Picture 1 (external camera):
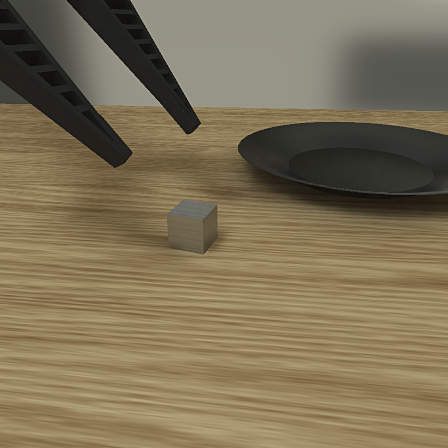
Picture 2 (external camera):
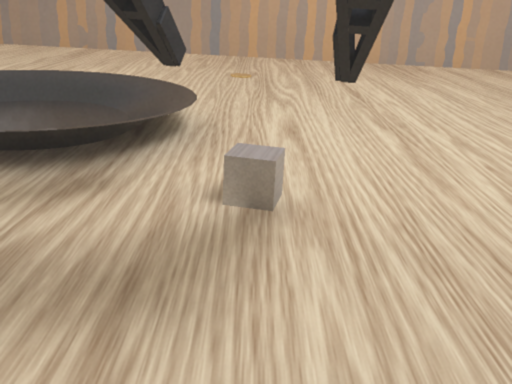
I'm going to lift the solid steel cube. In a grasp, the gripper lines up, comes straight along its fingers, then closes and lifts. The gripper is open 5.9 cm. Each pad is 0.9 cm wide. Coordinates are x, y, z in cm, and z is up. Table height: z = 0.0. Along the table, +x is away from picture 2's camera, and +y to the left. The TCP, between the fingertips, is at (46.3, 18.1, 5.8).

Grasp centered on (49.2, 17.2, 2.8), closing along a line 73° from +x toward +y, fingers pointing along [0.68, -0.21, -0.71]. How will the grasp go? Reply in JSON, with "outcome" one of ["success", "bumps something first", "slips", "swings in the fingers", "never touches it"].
{"outcome": "never touches it"}
